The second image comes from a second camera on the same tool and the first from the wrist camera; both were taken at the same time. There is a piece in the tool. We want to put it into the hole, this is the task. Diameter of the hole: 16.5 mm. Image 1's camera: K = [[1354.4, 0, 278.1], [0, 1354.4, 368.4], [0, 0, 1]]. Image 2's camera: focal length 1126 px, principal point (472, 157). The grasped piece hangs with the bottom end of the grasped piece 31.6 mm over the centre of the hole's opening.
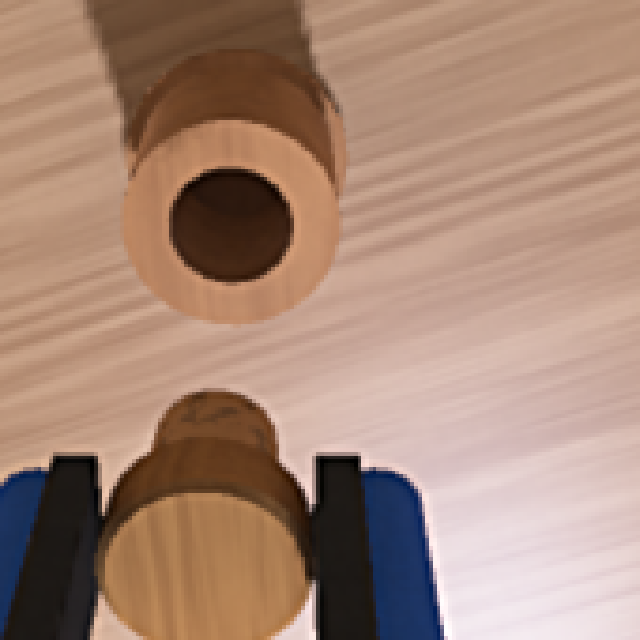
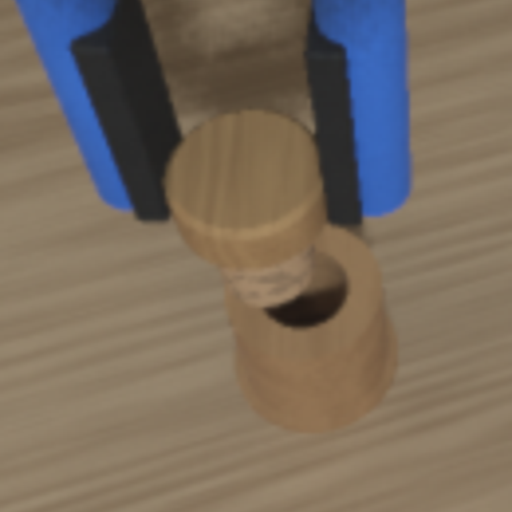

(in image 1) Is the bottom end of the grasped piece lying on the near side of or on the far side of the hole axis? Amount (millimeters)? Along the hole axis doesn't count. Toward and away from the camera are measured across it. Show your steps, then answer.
Image 1: tip at (216, 442), hole at (231, 226)
Image 2: tip at (268, 265), hole at (303, 288)
Let g be the gap along the axis, d the offset away from image 1's camera, and s the offset to the right in image 1
s ≈ 0.6 mm
In image 1 it looks 25.0 mm out along the axis: 0.38 g + 0.93 d = 25.0
In image 2 it looks 4.5 mm out along the axis: 0.51 g - 0.8 d - 0.31 s = 4.5
Solving: g = 31.3 mm, d = 14.1 mm
Final answer: far side, 14.1 mm
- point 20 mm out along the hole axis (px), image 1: (225, 290)
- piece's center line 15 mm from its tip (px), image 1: (209, 515)
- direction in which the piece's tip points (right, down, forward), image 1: [0.00, -0.47, 0.88]
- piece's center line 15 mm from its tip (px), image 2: (255, 211)
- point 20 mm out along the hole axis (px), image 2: (292, 229)
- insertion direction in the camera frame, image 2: [-0.02, 0.59, 0.80]
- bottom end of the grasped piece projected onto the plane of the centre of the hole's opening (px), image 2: (291, 358)
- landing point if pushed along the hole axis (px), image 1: (226, 323)
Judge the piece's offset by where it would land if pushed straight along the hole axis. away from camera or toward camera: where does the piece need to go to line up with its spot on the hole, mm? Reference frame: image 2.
away from camera, 13.3 mm
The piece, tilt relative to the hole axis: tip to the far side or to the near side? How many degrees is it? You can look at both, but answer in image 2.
0 degrees
